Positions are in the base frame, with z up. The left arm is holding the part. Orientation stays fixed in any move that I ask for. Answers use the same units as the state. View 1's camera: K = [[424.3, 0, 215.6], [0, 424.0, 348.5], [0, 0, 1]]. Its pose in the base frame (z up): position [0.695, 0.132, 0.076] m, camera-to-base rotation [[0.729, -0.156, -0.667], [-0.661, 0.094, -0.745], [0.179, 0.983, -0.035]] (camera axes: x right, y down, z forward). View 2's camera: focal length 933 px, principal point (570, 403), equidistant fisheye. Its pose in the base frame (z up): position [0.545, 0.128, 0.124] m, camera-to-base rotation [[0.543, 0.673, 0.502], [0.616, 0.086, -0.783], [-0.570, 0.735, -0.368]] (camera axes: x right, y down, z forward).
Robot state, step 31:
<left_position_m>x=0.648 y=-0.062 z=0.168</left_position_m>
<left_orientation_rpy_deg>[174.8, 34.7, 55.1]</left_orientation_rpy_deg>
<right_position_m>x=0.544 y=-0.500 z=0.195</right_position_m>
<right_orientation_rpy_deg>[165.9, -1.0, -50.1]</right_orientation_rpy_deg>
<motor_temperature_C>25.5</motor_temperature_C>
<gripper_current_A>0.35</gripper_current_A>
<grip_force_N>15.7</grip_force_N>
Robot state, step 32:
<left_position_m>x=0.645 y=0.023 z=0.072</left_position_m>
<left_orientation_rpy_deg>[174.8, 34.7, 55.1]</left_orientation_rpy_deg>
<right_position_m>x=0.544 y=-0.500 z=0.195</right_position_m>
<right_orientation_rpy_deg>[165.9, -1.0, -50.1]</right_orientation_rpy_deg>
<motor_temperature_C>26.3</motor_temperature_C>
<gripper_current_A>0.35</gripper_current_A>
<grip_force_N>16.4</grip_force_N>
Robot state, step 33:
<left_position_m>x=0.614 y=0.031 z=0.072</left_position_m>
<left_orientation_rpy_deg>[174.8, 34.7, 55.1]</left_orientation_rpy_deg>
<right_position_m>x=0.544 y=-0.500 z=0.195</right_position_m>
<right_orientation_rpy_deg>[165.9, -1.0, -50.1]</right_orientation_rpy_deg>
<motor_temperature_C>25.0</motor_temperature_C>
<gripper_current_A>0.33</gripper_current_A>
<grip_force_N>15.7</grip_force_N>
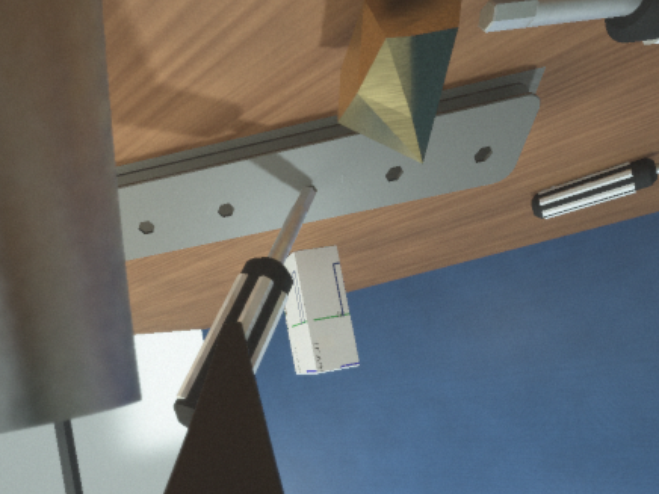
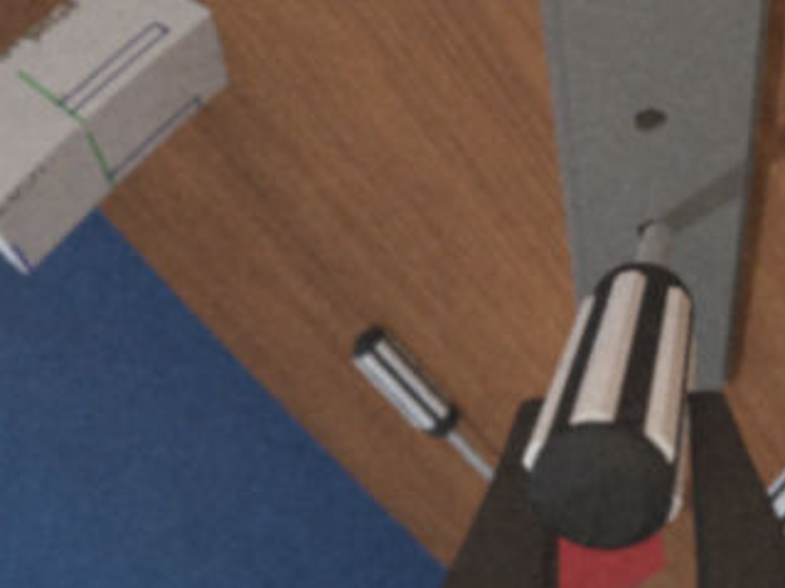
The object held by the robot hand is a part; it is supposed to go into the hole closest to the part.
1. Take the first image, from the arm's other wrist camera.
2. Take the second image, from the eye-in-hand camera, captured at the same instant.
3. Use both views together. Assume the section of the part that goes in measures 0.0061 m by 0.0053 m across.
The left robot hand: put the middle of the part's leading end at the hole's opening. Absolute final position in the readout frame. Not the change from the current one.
x=0.613 y=0.029 z=0.072
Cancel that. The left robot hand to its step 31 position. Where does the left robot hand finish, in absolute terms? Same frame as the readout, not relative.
x=0.648 y=-0.062 z=0.168
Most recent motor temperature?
25.0 C
